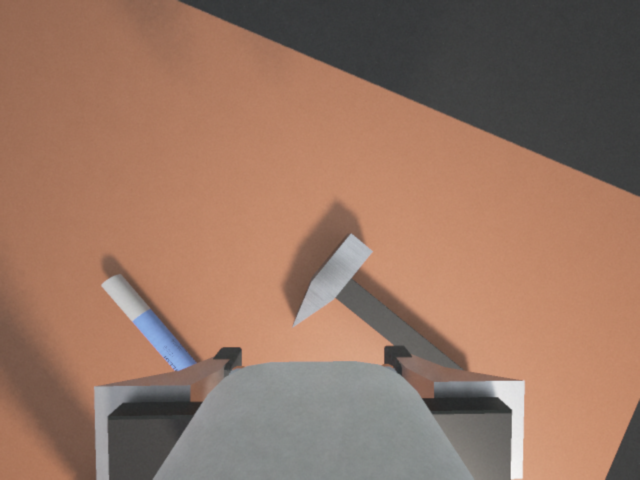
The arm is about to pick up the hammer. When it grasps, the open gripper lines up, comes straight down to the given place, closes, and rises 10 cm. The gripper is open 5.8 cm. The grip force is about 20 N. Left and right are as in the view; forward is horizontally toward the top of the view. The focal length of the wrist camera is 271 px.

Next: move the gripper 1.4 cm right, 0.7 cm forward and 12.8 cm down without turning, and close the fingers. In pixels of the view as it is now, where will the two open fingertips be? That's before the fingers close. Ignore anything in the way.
(296, 281) and (362, 281)

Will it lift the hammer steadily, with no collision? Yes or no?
Yes

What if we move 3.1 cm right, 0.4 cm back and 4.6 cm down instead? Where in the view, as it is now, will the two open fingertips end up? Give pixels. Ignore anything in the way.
(317, 327) and (416, 326)

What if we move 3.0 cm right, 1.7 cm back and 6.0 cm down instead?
(314, 339) and (405, 338)

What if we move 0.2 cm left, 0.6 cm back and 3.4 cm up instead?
(203, 432) and (406, 429)

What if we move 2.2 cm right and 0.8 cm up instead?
(295, 366) and (446, 364)
